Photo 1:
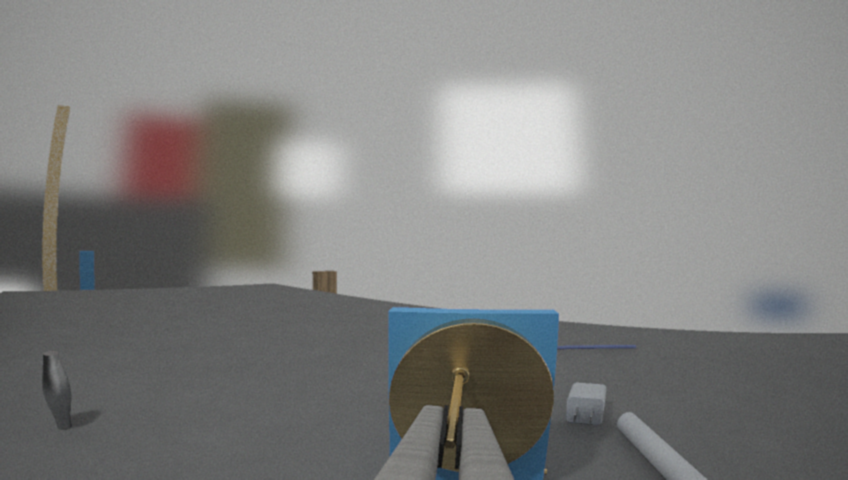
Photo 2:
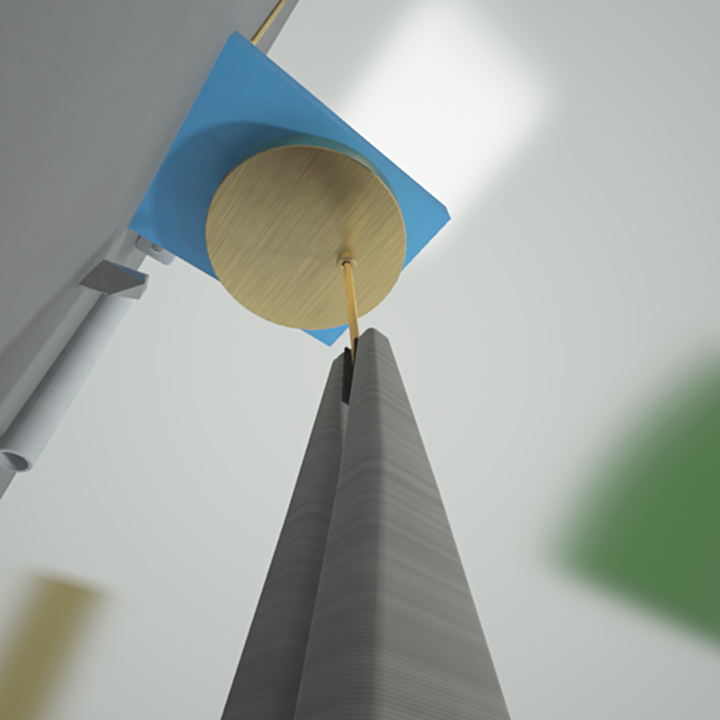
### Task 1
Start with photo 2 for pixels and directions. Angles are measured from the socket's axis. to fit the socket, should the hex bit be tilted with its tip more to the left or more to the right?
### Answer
right
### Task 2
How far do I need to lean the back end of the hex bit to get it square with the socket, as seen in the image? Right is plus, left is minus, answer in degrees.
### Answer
-2.8°
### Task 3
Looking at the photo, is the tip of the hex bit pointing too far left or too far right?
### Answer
It's pointing too far left.
